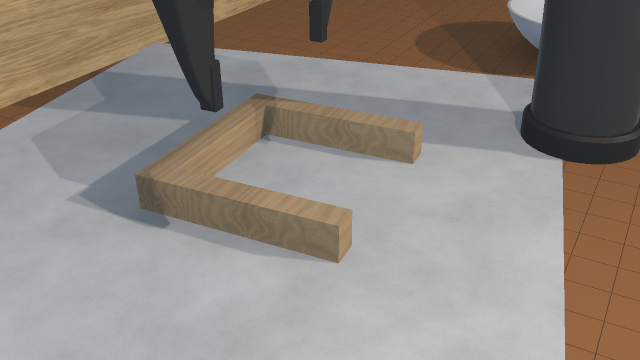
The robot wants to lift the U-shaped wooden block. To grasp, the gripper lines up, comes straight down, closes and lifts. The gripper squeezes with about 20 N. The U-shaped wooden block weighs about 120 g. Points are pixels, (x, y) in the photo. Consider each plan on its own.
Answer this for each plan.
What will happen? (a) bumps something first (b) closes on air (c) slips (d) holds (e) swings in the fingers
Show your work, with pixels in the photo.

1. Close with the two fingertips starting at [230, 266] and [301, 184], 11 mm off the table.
Way in: clear.
The fingers overlap it by 14 mm from their tips.
Width at the pads: 19 mm
Once gripped, the pads press on it head-on.
Weight: about 120 g
Center of mass: [268, 158], 79 mm horizontally from the middle of where it's gripped
The pads can hold that.
Answer: d

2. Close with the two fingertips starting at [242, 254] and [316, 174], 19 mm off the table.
Way in: clear.
The fingers overlap it by 6 mm from their tips.
Width at the pads: 18 mm
Once gripped, the pads press on it head-on.
Weight: about 120 g
Center of mass: [268, 158], 82 mm horizontally from the middle of where it's gripped
The pads can hold that.
Answer: d

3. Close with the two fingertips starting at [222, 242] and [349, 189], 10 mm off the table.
Way in: clear.
The fingers overlap it by 16 mm from their tips.
Width at the pads: 25 mm
Once gripped, the pads press on it about 25° from head-on.
Weight: about 120 g
Center of mass: [268, 158], 79 mm horizontally from the middle of where it's gripped
That's more twist than the pads can resist.
Answer: e

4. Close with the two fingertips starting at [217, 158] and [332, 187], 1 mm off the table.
Way in: a finger hits the U-shaped wooden block at [206, 129].
Answer: a

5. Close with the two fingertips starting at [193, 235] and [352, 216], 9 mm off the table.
Way in: clear.
The fingers overlap it by 17 mm from their tips.
Width at the pads: 39 mm
Once gripped, the pads press on it about 25° from head-on.
Weight: about 120 g
Center of mass: [268, 158], 82 mm horizontally from the middle of where it's gripped
That's more twist than the pads can resist.
Answer: e

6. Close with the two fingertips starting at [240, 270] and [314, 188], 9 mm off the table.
Way in: clear.
The fingers overlap it by 17 mm from their tips.
Width at the pads: 18 mm
Once gripped, the pads press on it head-on.
Weight: about 120 g
Center of mass: [268, 158], 82 mm horizontally from the middle of where it's gripped
The pads can hold that.
Answer: d

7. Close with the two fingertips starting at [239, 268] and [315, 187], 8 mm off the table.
Way in: clear.
The fingers overlap it by 17 mm from their tips.
Width at the pads: 18 mm
Once gripped, the pads press on it head-on.
Weight: about 120 g
Center of mass: [268, 158], 82 mm horizontally from the middle of where it's gripped
The pads can hold that.
Answer: d

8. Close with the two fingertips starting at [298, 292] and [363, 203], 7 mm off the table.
Way in: clear.
The fingers overlap it by 18 mm from their tips.
Width at the pads: 19 mm
Once gripped, the pads press on it head-on.
Weight: about 120 g
Center of mass: [268, 158], 106 mm horizontally from the middle of where it's gripped
The pads can hold that.
Answer: d
